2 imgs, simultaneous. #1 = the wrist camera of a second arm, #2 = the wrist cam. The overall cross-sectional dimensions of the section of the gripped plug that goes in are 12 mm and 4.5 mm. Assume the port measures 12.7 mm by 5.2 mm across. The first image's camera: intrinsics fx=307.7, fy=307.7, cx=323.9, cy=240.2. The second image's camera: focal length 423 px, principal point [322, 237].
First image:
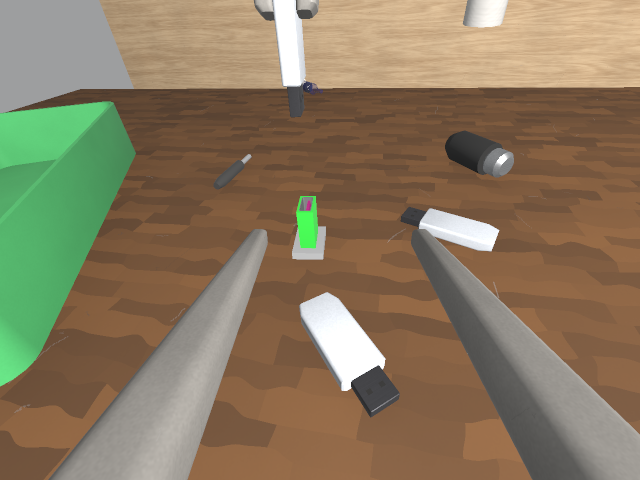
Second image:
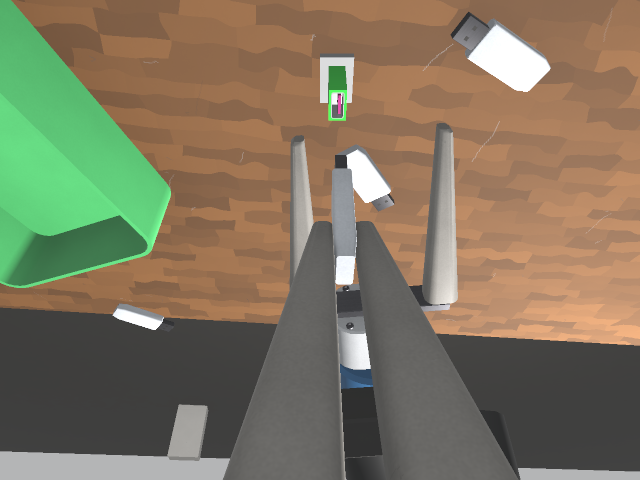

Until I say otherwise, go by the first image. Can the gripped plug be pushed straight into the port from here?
Yes. It's lined up and straight, so guide it straight in.
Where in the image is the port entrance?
[306, 203]
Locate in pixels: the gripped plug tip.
[297, 112]
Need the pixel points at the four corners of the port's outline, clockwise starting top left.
[302, 197], [312, 197], [310, 210], [299, 210]
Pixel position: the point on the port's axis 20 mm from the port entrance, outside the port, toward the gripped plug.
[302, 167]
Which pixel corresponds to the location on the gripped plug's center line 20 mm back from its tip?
[292, 58]
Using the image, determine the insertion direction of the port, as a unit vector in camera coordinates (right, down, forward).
[0.04, 0.78, 0.62]
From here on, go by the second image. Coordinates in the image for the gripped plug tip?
[340, 166]
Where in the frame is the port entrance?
[337, 105]
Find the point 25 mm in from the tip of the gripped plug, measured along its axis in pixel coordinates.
[342, 211]
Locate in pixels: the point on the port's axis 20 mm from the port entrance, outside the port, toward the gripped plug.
[338, 130]
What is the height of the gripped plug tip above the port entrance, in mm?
45
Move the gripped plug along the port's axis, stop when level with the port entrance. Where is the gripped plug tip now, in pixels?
[337, 105]
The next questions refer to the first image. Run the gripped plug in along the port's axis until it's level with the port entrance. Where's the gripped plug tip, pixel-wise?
[306, 203]
